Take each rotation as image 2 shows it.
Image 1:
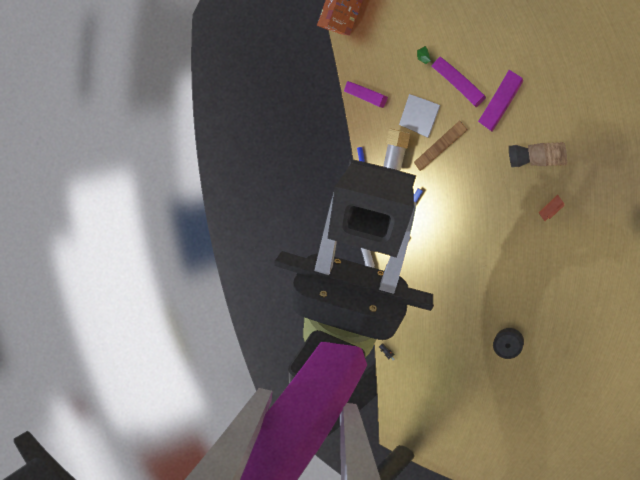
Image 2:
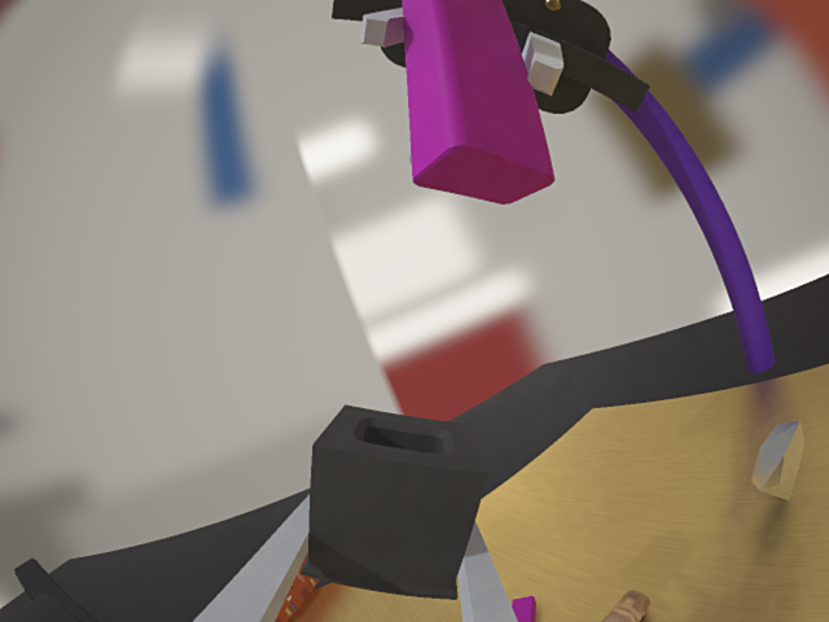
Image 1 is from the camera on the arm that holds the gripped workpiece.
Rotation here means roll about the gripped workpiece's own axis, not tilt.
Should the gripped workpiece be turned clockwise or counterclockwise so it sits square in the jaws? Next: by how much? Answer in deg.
counterclockwise, 28°

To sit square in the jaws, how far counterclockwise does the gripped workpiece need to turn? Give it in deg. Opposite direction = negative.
+28
